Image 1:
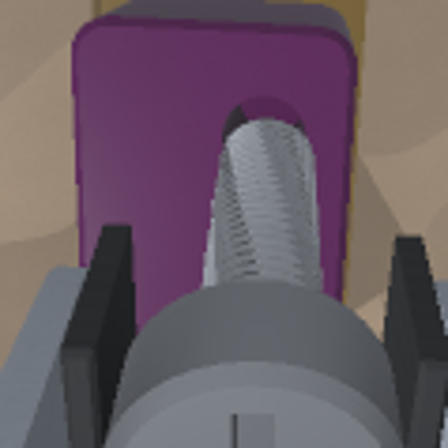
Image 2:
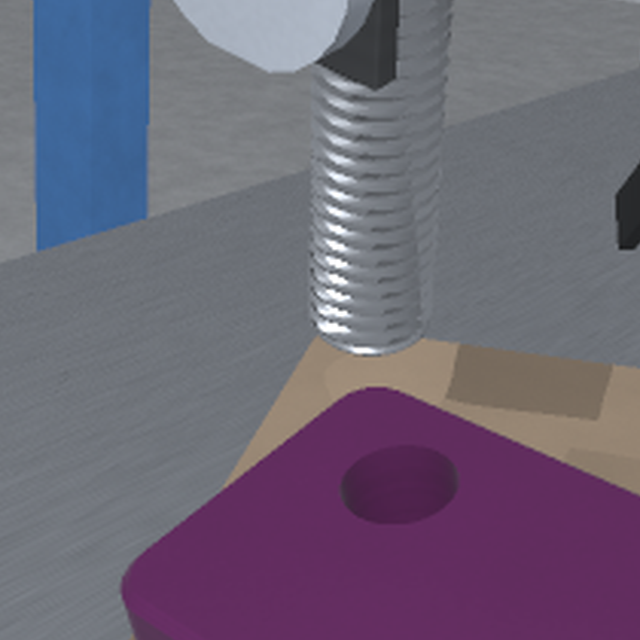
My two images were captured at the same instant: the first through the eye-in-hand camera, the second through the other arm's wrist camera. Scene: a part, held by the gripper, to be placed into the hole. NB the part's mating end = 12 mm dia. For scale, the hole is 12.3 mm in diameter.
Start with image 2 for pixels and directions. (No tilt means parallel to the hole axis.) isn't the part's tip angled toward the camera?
no
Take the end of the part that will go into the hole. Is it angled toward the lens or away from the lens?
Away from the lens
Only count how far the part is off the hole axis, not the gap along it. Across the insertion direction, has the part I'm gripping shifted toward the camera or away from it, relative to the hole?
It has shifted away from the camera.
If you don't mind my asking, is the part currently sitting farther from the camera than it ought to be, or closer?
farther
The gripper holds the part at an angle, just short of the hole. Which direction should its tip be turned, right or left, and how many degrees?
Right, 9 degrees
